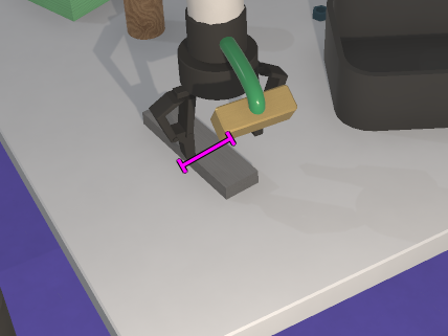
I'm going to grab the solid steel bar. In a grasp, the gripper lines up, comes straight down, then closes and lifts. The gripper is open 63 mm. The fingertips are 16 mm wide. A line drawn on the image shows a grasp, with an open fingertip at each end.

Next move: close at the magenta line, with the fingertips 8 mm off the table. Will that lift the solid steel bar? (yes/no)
yes
